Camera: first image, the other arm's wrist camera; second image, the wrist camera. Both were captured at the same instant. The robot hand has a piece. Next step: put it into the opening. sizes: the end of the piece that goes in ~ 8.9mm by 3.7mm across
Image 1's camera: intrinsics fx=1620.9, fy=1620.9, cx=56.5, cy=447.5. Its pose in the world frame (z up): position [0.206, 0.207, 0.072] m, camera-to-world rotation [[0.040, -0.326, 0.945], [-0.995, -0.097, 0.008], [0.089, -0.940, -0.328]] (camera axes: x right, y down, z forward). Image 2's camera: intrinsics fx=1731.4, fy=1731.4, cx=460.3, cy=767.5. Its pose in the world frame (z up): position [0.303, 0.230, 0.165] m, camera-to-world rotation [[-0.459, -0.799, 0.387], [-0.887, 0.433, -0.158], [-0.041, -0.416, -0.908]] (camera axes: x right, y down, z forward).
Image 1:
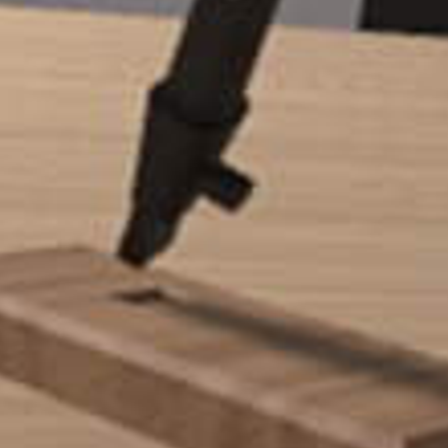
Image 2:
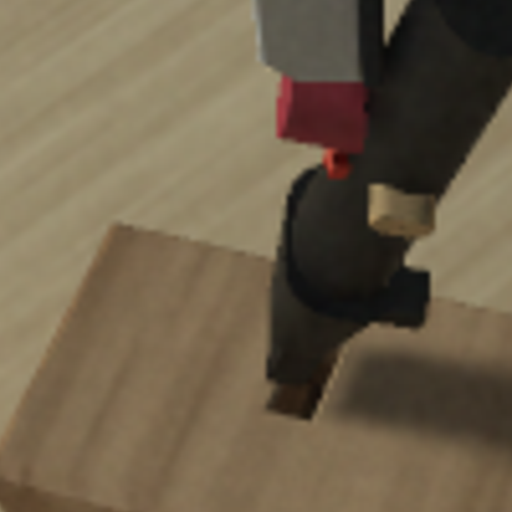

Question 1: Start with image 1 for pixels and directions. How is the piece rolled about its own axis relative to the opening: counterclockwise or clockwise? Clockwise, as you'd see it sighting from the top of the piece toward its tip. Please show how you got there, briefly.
Across its tip, its midline runs from [132, 244] to [154, 258]
Matched to the opening, that would run from [134, 243] to [152, 260]
So it's rolled about 18° counterclockwise
Answer: Counterclockwise
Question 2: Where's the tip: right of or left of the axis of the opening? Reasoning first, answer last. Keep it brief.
Tip at [143, 251], opening at [149, 296]
Gap along the axis ≈ 5.6 mm
Pushed straight in, it lands at [138, 294]
Its miss has a component of 10.5 px left
Scale that way ≈ 7.76 px/mm
Offset = 10.5 / 7.76 = 1.4 mm
Answer: Left
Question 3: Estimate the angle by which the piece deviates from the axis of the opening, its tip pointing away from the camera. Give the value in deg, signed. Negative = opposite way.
+23
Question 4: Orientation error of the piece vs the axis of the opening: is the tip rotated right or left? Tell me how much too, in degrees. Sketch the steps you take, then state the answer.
Tip at [143, 251]
30 mm back along its center line: [218, 49]
If it were straight, that would be at [169, 10]
The difference has a component of 51.6 px right
At about 8.43 px/mm, that's 51.6 / 8.43 = 6.1 mm
Its top leans asin(6.1 / 30) = 12° that way, so its tip points left
Answer: 12° left
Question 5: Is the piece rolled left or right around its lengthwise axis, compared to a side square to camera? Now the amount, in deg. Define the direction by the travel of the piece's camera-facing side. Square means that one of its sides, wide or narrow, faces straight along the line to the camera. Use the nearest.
Unclear from this view: somewhere between 40° left and 12° left. I'd look again from closer, or from another side.
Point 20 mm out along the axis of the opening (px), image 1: [166, 140]
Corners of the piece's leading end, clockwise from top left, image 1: [115, 257], [148, 232], [170, 245], [138, 271]
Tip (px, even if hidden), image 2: [286, 343]
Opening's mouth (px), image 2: [307, 375]
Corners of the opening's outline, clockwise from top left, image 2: [302, 334], [343, 344], [311, 418], [270, 408]
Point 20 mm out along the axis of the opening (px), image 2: [280, 239]
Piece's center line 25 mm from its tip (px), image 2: [350, 233]
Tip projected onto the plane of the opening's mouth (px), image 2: [293, 378]
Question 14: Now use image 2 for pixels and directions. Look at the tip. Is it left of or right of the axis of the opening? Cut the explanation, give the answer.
Left
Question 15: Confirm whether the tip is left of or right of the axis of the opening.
Left
